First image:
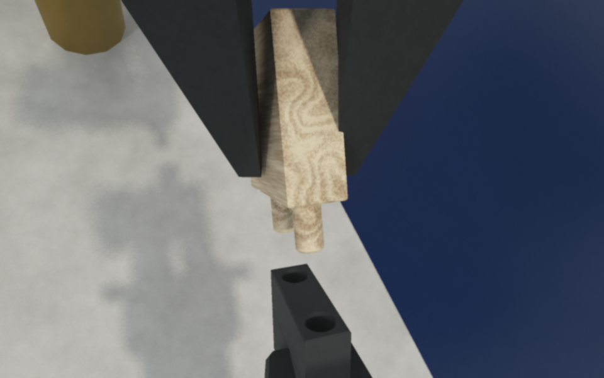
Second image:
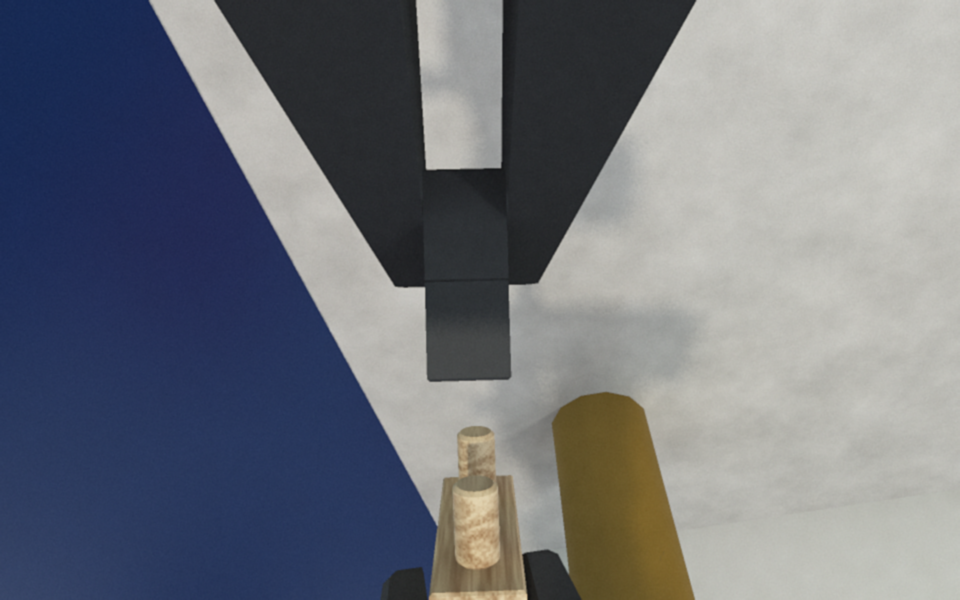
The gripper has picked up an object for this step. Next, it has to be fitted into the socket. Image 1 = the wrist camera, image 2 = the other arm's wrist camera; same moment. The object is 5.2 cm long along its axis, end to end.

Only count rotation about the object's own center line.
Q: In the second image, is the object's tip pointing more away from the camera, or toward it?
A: toward
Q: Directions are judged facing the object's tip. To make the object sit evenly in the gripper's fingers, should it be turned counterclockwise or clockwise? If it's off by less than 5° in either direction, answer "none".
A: counterclockwise
